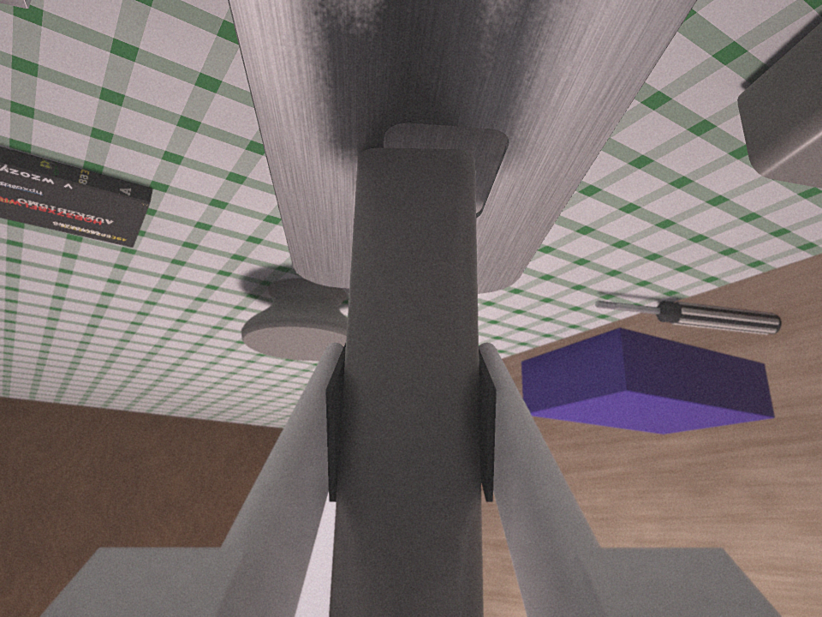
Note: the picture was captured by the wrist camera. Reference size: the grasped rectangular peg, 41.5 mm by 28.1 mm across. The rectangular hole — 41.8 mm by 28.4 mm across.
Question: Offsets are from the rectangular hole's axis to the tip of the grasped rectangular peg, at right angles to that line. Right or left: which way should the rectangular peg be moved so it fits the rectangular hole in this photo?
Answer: right
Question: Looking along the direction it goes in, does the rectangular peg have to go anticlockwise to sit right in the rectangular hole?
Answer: No
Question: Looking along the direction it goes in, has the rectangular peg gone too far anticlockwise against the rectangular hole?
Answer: Yes
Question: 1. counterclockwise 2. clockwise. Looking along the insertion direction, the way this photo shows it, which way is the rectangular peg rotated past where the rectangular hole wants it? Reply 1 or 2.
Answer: 1
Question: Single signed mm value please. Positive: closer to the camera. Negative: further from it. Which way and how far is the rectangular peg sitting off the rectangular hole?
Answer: -8.0
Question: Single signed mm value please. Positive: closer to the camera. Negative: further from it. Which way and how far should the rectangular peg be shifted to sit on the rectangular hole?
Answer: 8.0
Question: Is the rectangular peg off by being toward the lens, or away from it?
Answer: Away from the lens, 8.0 mm.
